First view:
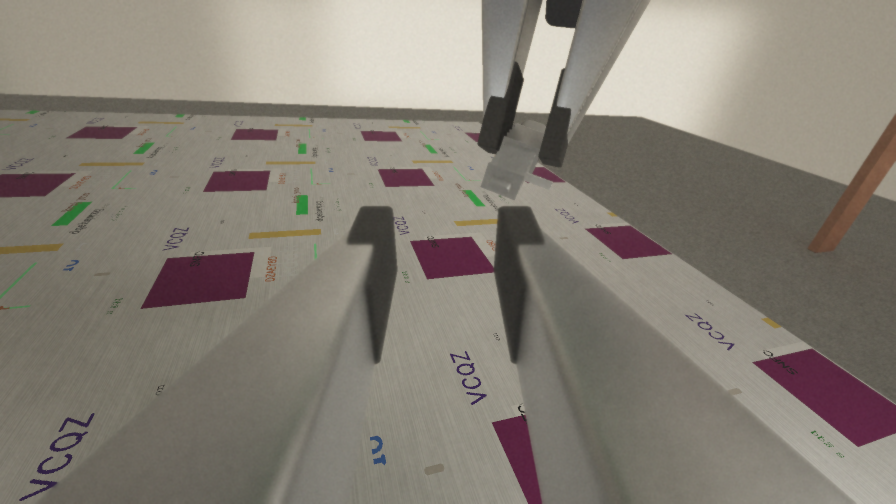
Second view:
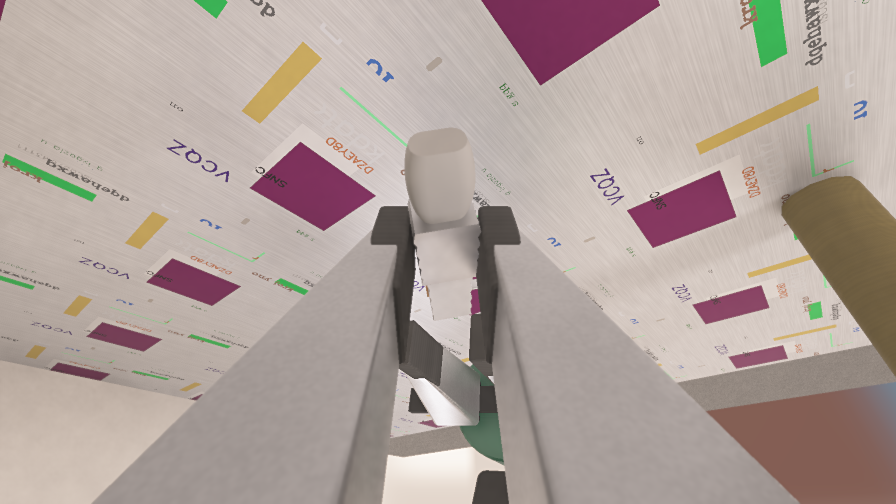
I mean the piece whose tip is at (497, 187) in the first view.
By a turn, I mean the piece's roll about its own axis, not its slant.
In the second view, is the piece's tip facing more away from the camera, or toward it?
away
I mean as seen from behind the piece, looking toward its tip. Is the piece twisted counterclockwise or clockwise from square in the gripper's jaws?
counterclockwise
